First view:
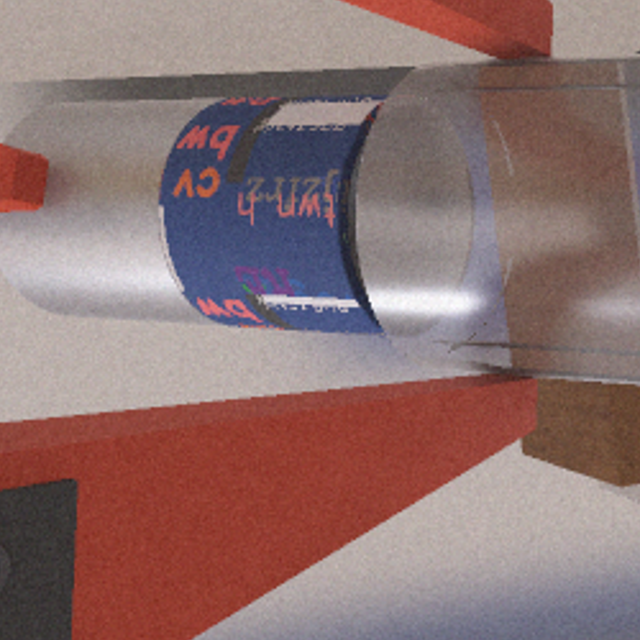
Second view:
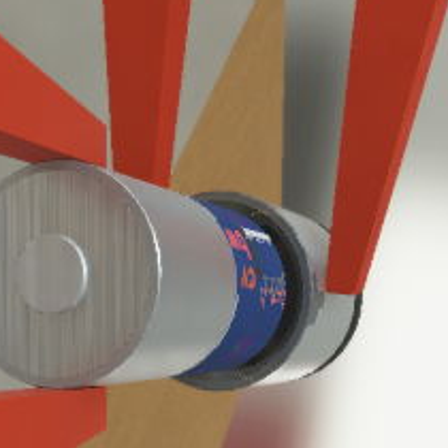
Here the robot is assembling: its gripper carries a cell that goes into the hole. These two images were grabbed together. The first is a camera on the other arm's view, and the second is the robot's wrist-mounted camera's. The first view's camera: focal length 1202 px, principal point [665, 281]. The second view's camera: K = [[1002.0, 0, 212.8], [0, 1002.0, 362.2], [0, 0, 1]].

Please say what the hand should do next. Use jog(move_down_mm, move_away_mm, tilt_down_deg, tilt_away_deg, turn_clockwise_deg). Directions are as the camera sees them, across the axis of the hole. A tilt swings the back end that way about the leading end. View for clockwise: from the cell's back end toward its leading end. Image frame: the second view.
jog(0.0, 0.1, 0, 0, 0)
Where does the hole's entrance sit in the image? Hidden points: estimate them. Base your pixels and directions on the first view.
[446, 216]
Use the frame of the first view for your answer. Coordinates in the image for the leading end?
[414, 216]
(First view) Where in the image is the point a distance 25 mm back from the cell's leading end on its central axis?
[266, 213]
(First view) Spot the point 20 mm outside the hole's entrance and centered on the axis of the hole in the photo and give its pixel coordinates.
[323, 214]
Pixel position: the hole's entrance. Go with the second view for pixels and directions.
[215, 291]
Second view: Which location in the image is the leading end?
[207, 290]
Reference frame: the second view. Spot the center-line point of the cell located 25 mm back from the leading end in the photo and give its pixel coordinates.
[156, 285]
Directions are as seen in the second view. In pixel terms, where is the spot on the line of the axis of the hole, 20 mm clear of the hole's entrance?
[177, 287]
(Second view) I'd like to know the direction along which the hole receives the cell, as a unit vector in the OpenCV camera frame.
[0.35, -0.03, 0.94]
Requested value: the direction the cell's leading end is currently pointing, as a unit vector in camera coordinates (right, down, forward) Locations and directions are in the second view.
[0.35, -0.03, 0.94]
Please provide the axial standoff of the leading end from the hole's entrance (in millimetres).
5.0 mm
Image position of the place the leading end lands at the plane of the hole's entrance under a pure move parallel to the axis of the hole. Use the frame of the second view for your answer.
[215, 291]
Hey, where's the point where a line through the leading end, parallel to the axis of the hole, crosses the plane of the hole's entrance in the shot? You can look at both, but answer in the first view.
[446, 217]
